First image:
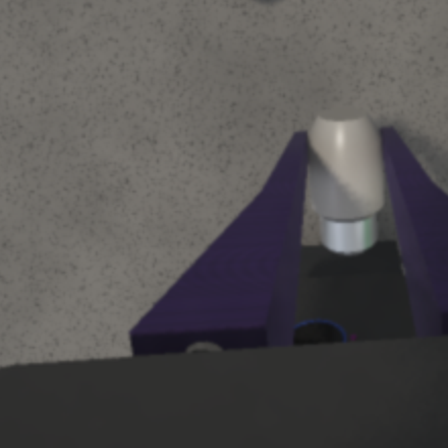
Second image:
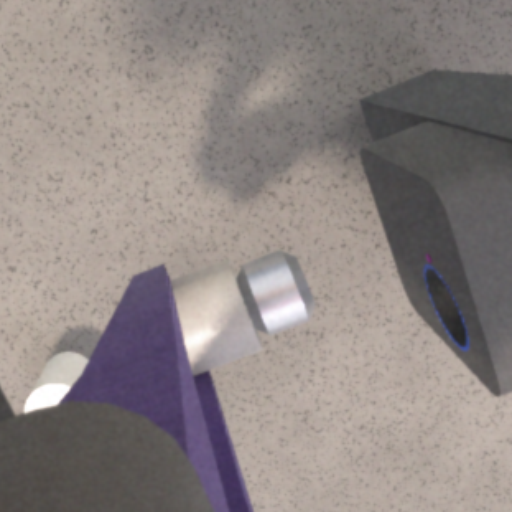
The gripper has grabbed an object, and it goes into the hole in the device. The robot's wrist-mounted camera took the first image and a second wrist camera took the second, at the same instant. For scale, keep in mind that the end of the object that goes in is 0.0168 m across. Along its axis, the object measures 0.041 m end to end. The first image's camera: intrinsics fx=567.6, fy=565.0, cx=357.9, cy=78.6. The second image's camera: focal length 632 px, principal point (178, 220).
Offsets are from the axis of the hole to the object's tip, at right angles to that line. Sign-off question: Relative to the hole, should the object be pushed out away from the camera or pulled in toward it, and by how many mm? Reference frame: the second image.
In toward the camera, 4.2 mm
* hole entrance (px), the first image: (314, 340)
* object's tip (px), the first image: (350, 244)
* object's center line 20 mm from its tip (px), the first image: (346, 182)
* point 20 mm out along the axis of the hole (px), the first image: (309, 279)
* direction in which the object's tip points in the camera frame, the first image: [0.04, 0.97, 0.23]
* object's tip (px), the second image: (305, 281)
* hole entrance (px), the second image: (445, 307)
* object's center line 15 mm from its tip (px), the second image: (241, 305)
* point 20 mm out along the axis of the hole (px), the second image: (353, 340)
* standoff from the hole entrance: 24.3 mm
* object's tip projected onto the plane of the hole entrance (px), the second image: (410, 241)
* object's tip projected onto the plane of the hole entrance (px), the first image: (353, 315)
